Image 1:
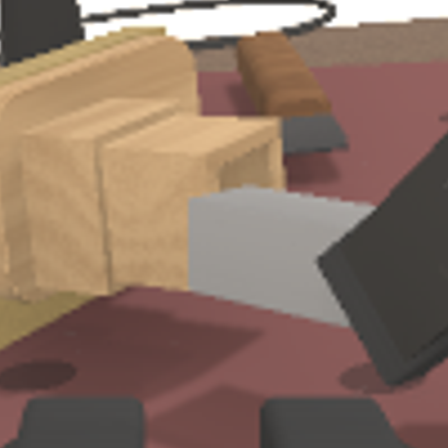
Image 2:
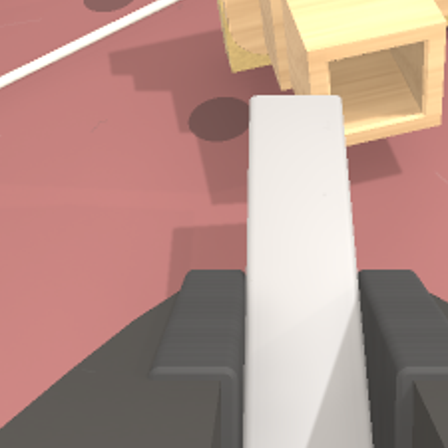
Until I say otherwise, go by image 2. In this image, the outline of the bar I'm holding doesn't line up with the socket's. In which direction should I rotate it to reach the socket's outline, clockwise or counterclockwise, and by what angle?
Counterclockwise, 5.8°.
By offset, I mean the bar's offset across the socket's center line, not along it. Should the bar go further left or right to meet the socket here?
right
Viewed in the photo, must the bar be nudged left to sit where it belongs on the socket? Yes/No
No
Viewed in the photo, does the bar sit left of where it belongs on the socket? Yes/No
Yes
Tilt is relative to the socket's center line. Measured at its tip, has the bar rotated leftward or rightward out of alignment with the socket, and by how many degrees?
Rightward, 11.7°
